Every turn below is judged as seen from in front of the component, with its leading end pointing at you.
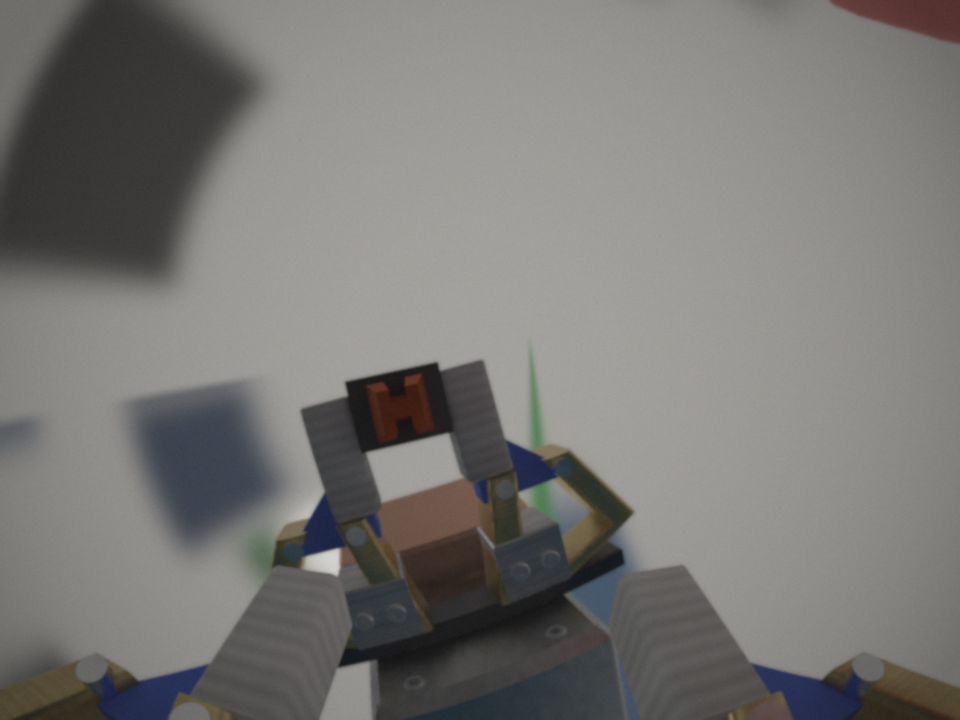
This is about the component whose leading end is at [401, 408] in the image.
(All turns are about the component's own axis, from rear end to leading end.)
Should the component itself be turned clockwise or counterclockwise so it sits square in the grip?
counterclockwise
